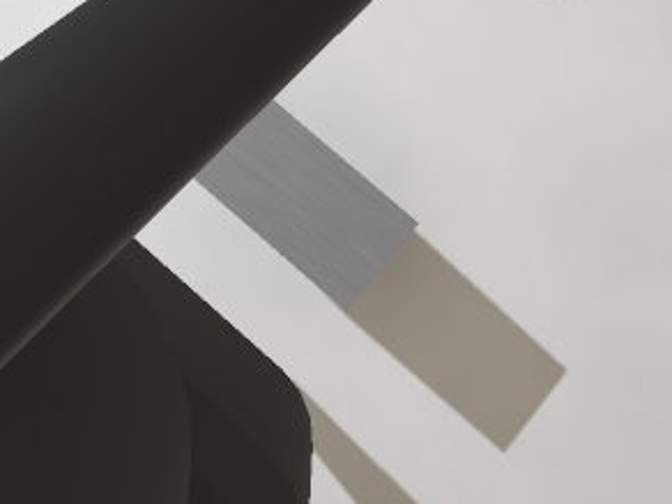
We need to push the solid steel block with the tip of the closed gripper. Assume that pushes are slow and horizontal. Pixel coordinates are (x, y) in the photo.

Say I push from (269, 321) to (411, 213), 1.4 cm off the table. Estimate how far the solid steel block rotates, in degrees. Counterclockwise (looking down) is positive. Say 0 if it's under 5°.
51
